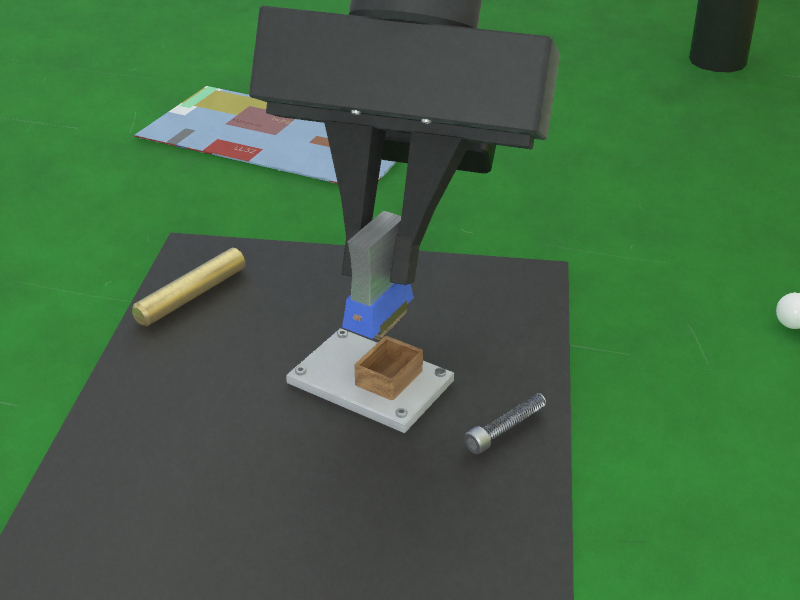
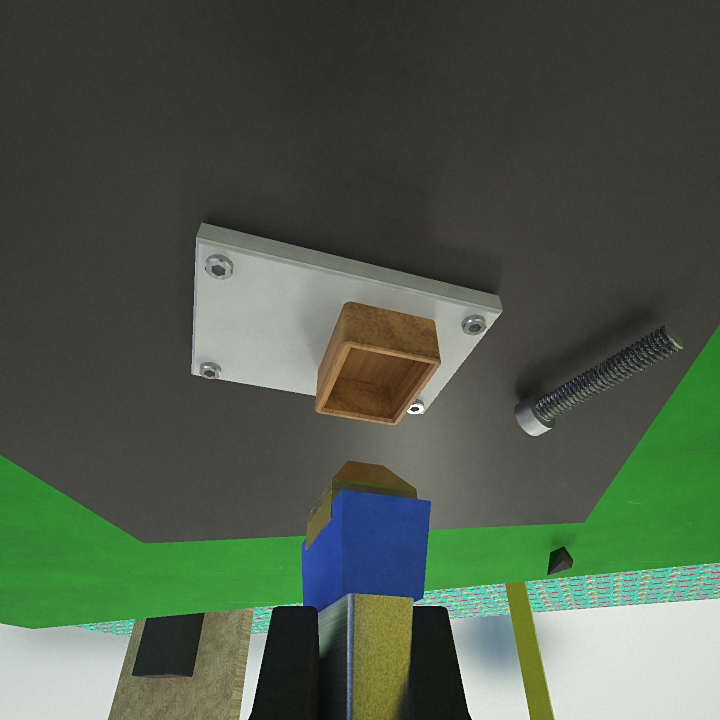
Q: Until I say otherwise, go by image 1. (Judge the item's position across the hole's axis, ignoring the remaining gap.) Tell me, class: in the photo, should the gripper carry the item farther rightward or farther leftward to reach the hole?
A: It should carry it farther rightward.
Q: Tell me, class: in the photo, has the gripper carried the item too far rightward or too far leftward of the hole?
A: It has carried it too far leftward.
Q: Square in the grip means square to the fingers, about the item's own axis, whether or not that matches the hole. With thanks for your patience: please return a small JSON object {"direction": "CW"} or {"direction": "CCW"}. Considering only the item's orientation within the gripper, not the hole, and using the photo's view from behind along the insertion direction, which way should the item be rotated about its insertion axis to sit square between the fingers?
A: {"direction": "CCW"}
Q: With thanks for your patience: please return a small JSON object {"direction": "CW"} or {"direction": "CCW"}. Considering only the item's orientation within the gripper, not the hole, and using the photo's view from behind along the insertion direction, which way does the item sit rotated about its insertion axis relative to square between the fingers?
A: {"direction": "CW"}
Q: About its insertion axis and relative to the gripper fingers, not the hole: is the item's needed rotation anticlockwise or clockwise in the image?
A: anticlockwise
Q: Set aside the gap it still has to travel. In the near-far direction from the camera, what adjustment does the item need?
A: Move it farther from the camera.
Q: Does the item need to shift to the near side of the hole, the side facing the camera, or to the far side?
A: far
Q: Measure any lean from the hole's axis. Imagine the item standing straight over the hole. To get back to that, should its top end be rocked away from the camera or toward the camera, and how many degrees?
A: Away from the camera, 2 degrees.
